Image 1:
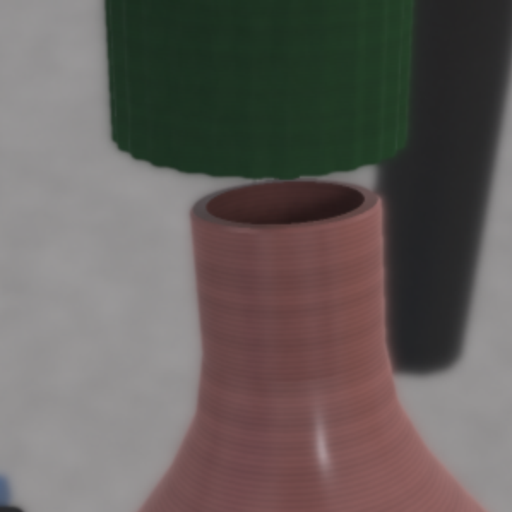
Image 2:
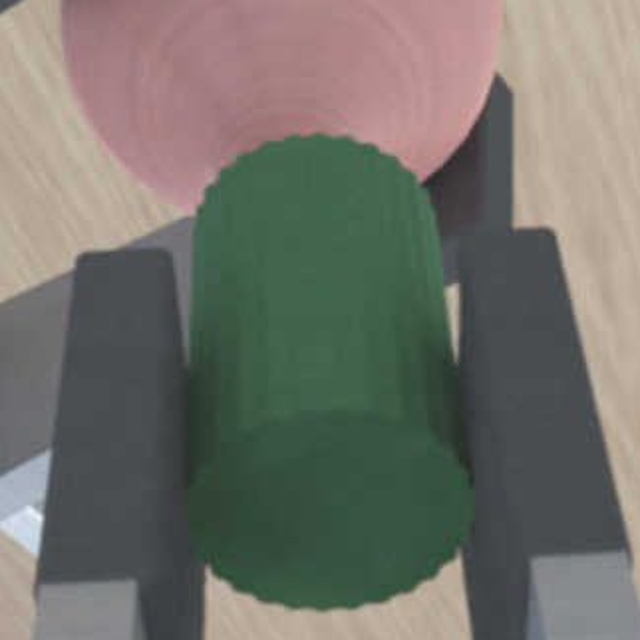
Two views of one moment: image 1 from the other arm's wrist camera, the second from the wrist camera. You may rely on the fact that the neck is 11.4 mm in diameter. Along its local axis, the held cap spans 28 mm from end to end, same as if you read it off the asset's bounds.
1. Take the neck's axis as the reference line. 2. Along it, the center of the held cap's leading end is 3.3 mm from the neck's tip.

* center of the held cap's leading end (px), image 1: (259, 135)
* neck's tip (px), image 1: (285, 202)
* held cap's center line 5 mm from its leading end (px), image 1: (259, 49)
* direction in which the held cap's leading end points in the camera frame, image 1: [-0.02, 0.87, 0.50]
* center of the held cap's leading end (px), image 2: (314, 232)
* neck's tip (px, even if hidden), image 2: (290, 243)
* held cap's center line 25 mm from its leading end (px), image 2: (327, 479)
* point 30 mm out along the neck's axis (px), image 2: (302, 511)
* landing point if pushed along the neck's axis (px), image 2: (312, 209)
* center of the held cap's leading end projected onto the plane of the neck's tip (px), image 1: (263, 189)

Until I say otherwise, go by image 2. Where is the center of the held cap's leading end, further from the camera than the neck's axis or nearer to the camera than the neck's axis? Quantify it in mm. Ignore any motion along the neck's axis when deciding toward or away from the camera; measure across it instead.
nearer, 2.9 mm

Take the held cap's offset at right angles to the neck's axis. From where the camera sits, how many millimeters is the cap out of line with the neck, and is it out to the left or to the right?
1.8 mm, to the right

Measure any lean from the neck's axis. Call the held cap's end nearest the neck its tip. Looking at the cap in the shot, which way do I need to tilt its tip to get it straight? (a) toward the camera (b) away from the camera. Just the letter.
b

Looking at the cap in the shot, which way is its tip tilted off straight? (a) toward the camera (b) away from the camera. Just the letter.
a

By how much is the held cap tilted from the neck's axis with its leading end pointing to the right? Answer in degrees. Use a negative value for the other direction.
0
